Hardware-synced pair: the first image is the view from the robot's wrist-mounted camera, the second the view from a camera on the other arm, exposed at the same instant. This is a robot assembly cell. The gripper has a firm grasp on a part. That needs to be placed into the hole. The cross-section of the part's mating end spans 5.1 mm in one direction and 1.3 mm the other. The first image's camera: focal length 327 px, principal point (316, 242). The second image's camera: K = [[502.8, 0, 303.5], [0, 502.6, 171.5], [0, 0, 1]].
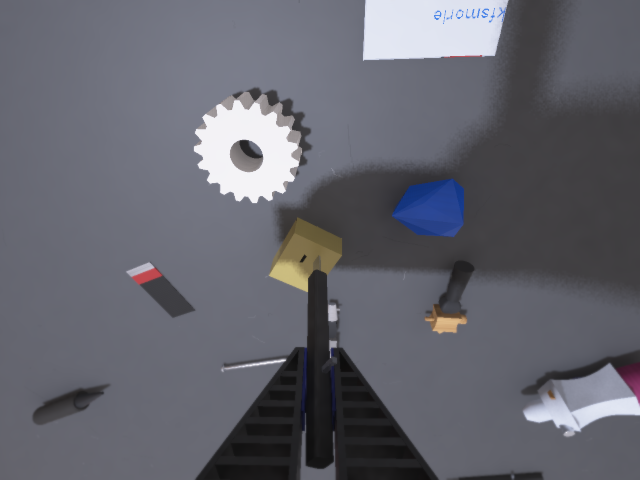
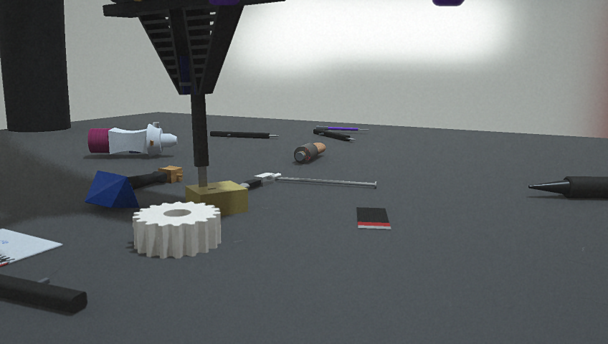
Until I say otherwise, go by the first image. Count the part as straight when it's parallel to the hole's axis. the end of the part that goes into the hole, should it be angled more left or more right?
right
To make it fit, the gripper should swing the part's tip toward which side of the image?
Right
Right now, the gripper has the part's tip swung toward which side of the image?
Left
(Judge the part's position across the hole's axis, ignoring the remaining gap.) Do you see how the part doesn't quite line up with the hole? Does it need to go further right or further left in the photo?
It needs to go further left.
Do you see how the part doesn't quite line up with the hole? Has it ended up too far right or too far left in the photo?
It's ended up too far right.
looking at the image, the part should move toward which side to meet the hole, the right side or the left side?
the left side
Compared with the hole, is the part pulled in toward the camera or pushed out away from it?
Pulled in
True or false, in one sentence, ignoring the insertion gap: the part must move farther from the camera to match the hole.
True, it must move farther from the camera.
